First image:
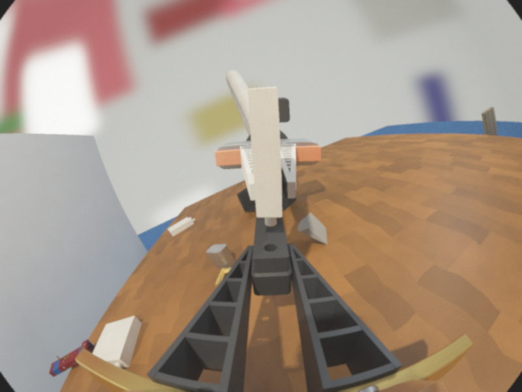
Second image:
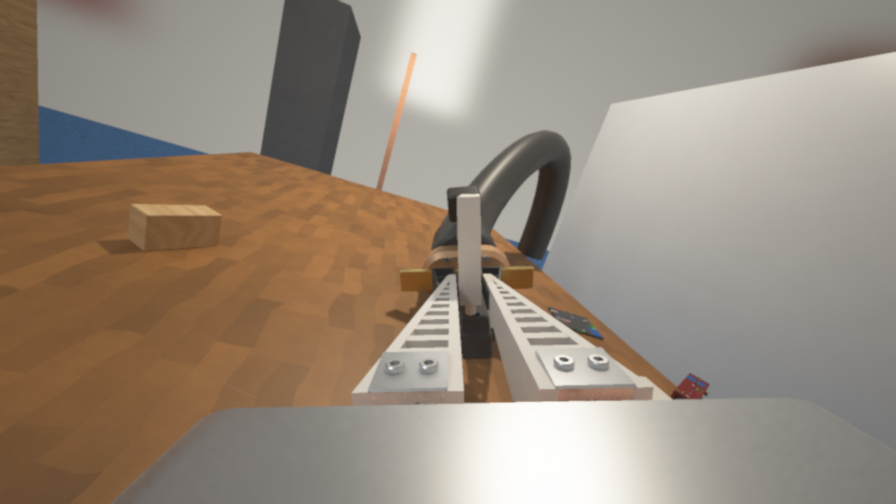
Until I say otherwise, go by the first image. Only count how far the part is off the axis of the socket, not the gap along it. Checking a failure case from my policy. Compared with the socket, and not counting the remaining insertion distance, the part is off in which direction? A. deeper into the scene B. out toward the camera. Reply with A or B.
A

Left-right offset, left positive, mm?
-2 mm

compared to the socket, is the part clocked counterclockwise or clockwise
clockwise

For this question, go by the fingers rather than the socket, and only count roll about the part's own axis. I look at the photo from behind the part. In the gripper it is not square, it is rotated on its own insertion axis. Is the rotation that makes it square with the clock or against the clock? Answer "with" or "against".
against

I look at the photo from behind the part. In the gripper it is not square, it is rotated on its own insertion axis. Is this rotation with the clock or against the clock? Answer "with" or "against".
with
